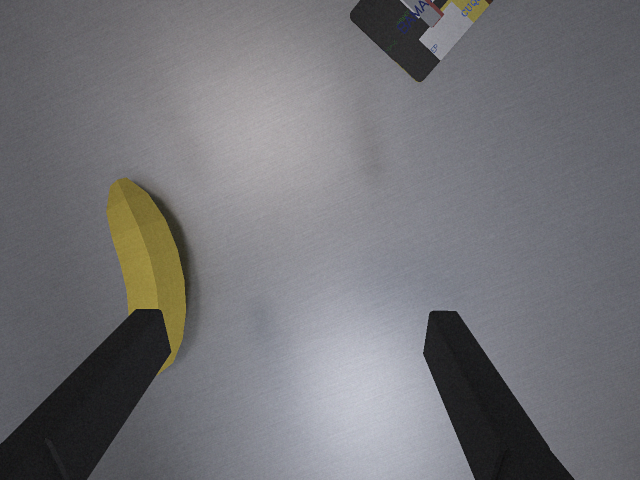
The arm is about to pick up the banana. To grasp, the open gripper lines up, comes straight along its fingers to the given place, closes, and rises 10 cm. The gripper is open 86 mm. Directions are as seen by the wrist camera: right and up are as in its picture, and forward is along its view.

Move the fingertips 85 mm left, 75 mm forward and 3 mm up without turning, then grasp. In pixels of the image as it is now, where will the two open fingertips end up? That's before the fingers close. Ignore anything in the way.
(86, 288) and (233, 288)

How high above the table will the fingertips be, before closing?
9 mm

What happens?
It's held firmly, and lifts cleanly.
